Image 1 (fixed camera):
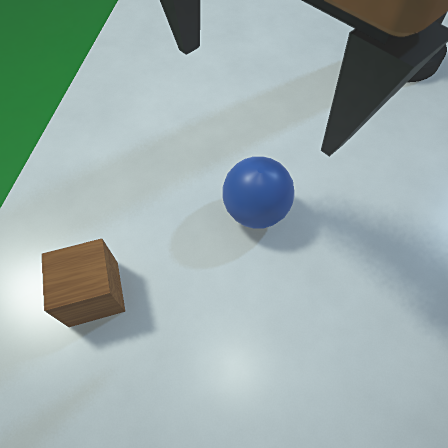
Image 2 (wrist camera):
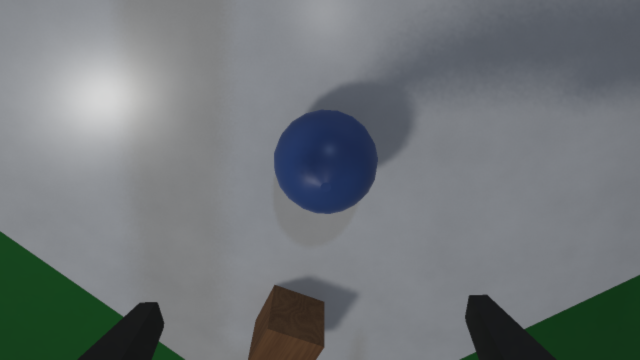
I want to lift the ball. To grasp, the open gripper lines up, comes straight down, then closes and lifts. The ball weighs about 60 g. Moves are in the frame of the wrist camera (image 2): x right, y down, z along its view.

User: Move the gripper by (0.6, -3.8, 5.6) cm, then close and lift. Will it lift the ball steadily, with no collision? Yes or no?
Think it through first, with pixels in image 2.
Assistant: Open fingertips: (220, 196) and (436, 190)
Their height above the table: 6.1 cm
Way in: clear.
Between the pads: nothing. They close 0.4 cm short of it.
Answer: No

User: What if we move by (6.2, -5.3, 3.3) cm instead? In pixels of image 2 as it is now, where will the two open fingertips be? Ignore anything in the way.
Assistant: (335, 165) and (584, 157)
